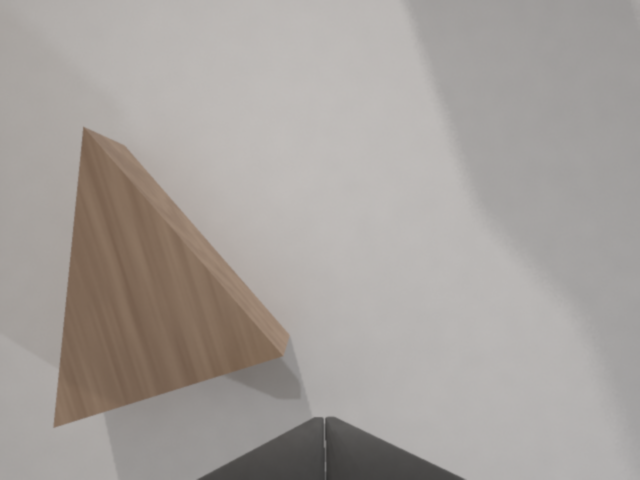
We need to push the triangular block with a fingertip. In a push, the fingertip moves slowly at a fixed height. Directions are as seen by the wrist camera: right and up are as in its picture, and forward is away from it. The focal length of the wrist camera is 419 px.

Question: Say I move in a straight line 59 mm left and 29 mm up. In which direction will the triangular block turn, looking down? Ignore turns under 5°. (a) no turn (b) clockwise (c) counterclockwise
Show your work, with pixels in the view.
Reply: The push goes from [324, 425] to [141, 335].
In the view, it goes mostly left.
The center of mass is at [157, 297]. Projected to the push's height, it's at [162, 295].
The push's line passes below the center of mass.
Pushing left, below the center of mass, turns it clockwise.
Answer: b

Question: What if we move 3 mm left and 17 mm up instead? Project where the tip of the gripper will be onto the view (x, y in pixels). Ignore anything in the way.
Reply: [313, 373]
